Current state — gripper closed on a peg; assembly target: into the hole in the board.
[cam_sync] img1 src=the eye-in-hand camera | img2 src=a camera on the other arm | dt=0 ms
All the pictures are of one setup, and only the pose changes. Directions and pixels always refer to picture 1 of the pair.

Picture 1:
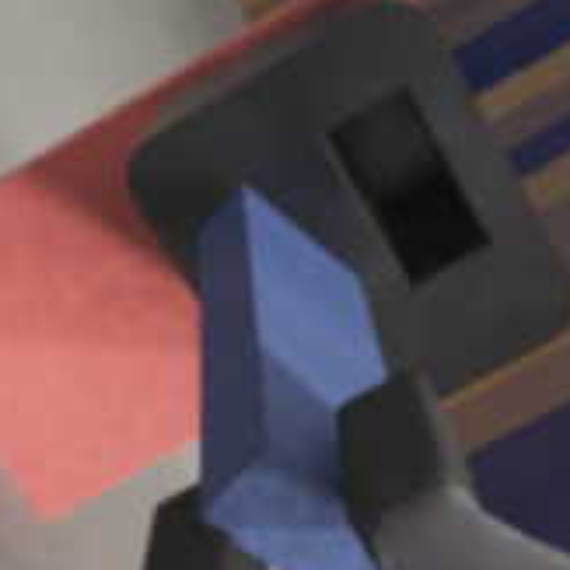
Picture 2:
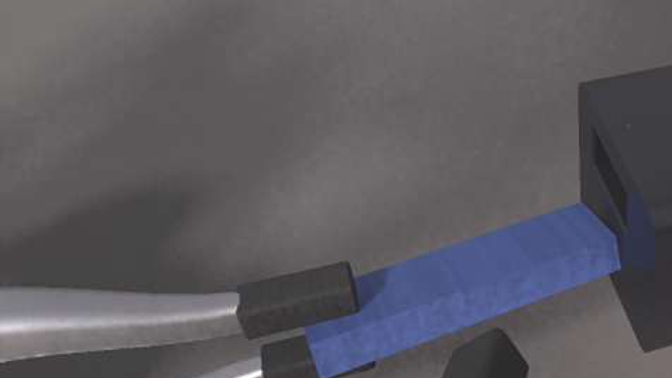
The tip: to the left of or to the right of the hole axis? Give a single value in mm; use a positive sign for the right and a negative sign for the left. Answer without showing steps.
-16
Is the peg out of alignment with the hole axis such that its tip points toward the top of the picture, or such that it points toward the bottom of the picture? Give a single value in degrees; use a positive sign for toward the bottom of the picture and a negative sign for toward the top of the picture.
-6
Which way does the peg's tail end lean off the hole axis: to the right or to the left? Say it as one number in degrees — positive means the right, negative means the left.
3
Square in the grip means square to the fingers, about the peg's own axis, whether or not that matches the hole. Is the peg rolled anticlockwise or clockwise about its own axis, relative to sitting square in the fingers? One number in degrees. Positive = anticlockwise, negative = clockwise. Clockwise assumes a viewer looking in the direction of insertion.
18
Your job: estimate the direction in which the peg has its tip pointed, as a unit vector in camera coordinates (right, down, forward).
[-0.05, -0.42, 0.91]
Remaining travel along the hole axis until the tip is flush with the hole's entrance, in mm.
1 mm

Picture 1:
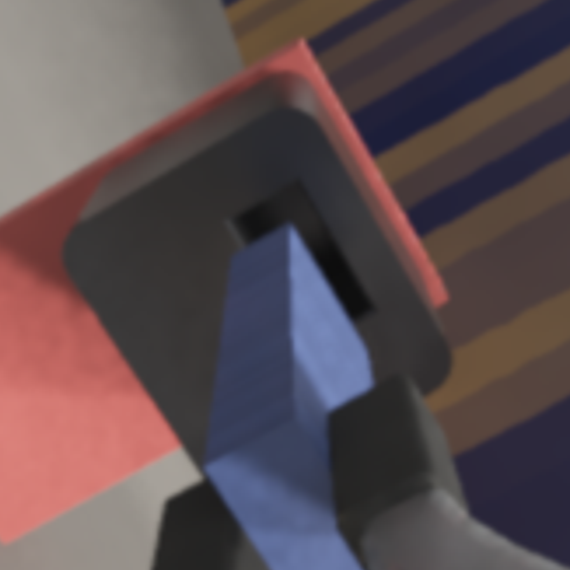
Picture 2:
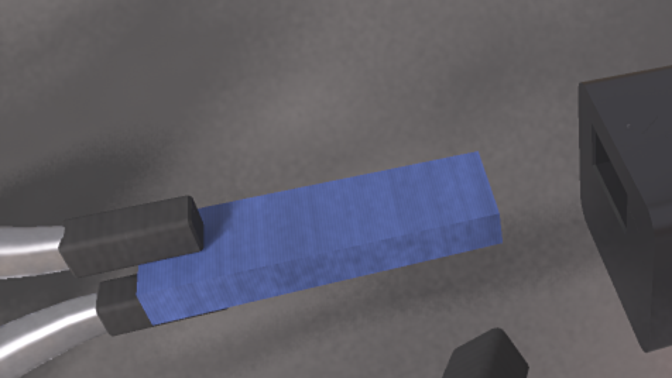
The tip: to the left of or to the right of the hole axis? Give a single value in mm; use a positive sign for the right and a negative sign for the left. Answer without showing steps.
-1
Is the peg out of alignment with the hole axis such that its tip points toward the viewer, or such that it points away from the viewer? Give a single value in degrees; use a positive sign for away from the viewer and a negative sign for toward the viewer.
0
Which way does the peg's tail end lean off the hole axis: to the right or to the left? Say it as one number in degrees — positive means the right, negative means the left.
0
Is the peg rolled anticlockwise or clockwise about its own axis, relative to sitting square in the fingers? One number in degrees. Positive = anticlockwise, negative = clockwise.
0
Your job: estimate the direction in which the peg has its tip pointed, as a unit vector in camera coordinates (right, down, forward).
[0.01, -0.31, 0.95]
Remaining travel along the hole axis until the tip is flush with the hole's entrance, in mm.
25 mm

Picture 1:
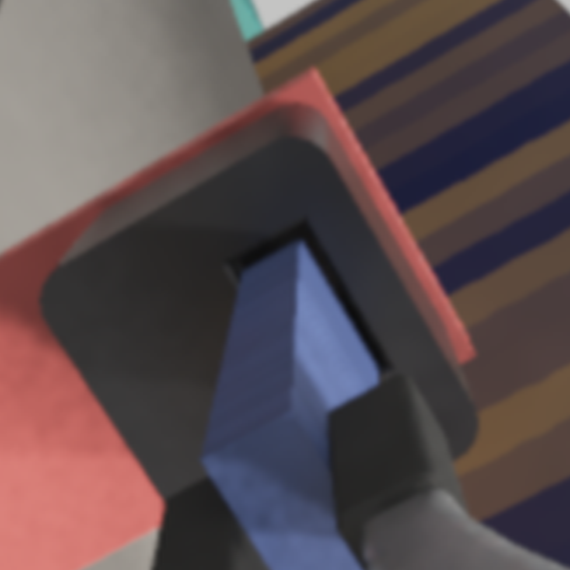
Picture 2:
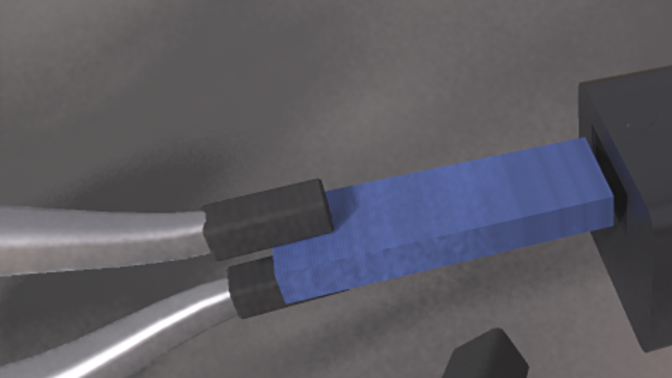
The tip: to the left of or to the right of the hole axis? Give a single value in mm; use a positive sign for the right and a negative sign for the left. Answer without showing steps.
0
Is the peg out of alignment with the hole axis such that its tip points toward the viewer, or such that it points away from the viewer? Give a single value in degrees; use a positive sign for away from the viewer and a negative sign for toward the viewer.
0
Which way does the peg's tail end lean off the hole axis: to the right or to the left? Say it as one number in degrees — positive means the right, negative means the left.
0
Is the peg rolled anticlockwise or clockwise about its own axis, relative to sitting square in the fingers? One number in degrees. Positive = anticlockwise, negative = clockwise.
0
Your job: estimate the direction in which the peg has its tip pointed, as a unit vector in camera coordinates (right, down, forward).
[0.03, -0.27, 0.96]
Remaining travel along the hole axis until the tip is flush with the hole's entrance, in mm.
2 mm
